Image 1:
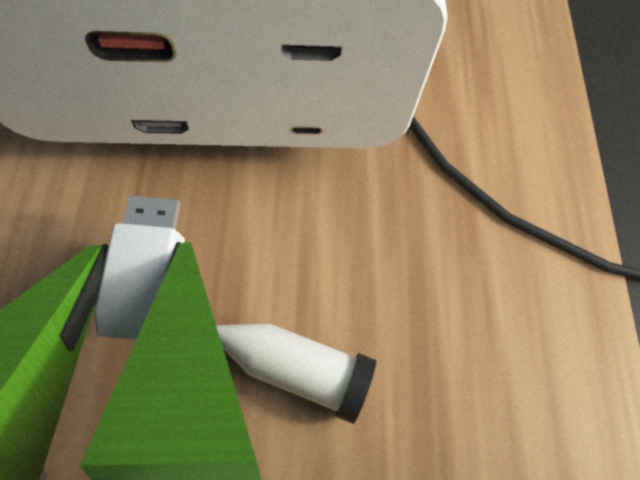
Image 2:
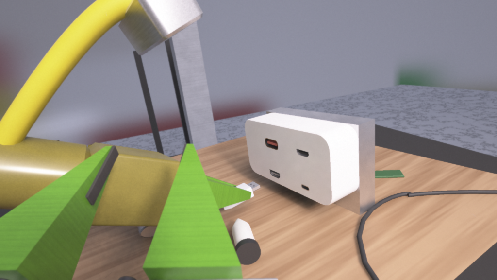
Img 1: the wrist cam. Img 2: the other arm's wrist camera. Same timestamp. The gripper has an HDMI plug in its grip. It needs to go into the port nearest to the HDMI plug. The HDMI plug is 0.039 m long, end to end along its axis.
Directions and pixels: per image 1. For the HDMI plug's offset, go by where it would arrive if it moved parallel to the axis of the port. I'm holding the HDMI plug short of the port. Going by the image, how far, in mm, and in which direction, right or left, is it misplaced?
1 mm, right
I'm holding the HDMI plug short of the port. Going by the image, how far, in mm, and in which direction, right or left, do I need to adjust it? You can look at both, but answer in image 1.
1 mm, left
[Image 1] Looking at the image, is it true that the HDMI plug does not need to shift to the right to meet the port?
Yes
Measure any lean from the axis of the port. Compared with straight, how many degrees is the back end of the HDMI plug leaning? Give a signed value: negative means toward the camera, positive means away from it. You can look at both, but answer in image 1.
+10°
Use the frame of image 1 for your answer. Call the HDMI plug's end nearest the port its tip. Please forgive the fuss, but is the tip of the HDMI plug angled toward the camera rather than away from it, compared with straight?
Yes
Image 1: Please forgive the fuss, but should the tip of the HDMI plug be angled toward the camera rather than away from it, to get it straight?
No
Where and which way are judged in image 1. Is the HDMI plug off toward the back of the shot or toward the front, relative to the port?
Toward the back
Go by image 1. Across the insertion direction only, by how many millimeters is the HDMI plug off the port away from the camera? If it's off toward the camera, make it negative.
+3 mm
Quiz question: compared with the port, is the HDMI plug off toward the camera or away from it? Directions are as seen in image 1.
Away from it
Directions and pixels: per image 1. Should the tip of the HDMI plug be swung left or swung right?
It should be swung left.
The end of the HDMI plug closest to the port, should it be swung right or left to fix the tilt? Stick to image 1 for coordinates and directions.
It should be swung left.
